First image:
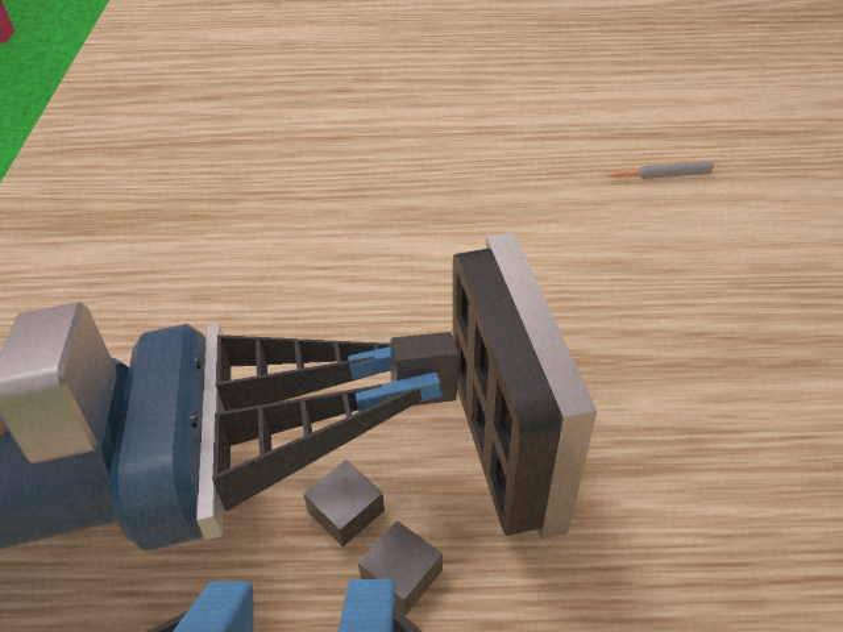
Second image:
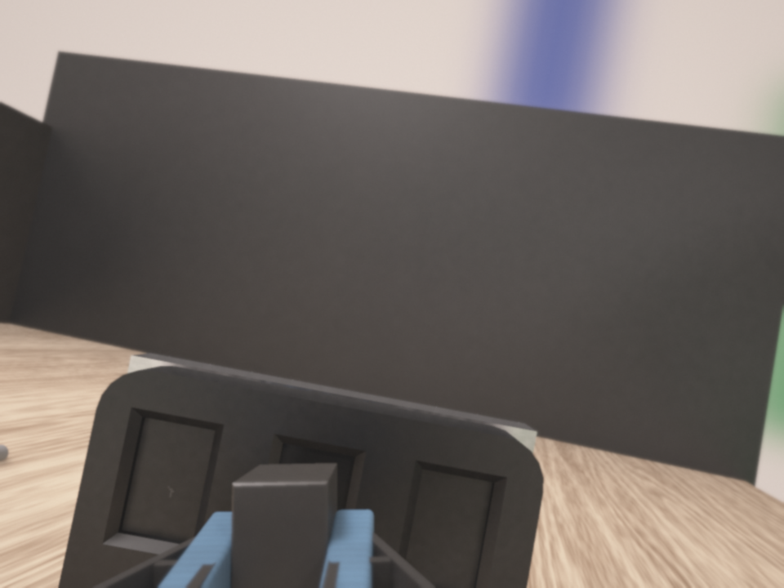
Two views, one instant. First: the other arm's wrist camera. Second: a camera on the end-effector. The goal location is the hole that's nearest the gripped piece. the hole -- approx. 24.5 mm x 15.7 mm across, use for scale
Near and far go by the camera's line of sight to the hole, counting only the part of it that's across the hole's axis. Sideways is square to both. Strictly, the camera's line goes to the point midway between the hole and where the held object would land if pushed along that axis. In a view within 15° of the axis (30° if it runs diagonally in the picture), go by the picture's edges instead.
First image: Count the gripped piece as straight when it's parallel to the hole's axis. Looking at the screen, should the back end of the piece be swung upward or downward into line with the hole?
downward
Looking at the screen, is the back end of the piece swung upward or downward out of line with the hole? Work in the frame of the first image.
upward
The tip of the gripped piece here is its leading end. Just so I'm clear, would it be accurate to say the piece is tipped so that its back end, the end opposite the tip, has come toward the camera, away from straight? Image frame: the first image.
Yes
